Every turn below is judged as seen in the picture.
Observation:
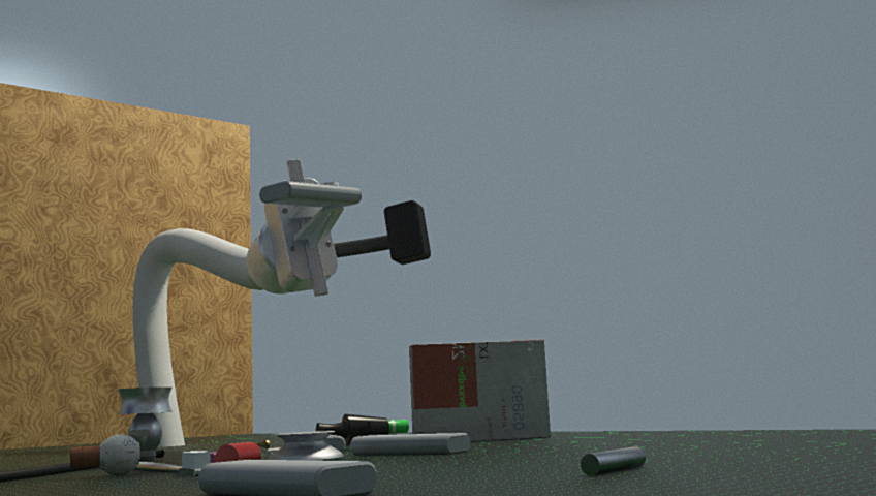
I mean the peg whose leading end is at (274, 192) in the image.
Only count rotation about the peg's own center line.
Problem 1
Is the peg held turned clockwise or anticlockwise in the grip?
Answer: Clockwise
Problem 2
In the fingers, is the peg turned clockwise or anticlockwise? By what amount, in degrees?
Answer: Clockwise, 10°
